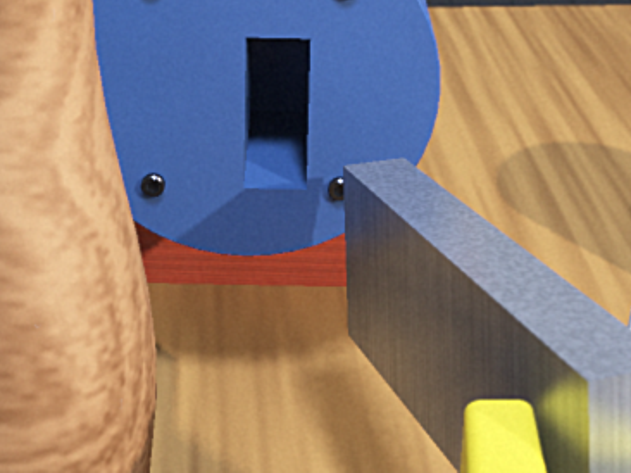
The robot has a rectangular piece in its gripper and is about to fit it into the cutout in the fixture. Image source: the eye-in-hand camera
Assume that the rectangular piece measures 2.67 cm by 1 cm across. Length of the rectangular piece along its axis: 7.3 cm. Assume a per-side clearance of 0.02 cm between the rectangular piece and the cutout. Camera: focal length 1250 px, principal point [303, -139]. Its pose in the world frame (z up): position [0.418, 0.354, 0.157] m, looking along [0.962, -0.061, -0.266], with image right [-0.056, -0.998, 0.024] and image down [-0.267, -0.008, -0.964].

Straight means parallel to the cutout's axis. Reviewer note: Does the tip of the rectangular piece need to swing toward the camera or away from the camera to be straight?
The tip needs to swing 11° toward the camera.
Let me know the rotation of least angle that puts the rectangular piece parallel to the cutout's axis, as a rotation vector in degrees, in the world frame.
[-1, -12, -17]
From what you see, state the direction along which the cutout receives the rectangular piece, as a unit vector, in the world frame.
[1.00, -0.05, 0.00]
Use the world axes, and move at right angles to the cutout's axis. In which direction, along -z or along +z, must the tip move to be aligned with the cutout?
+z
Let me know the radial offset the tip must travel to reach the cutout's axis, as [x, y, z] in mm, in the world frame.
[0.9, 16.0, 14.4]
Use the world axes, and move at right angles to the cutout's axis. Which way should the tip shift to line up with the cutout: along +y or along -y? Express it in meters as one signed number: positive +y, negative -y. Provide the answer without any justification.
+0.016
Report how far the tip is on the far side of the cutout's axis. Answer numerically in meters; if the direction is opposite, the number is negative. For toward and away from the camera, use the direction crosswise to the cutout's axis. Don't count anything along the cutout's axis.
+0.015
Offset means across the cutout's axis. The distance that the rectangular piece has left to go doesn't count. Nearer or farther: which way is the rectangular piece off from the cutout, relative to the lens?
Farther
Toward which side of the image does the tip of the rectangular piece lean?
Left
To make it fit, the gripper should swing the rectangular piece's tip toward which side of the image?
Right
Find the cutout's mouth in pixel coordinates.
[276, 114]
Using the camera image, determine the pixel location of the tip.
[375, 245]
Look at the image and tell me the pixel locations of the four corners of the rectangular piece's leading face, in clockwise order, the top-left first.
[343, 165], [403, 157], [408, 324], [348, 334]
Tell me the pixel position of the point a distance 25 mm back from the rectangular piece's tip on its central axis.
[441, 310]
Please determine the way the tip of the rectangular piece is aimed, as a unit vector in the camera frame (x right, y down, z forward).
[-0.30, -0.06, 0.95]
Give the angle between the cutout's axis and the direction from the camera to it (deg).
27
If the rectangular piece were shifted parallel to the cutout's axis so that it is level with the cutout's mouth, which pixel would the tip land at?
[370, 195]
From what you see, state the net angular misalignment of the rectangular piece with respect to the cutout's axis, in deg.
21
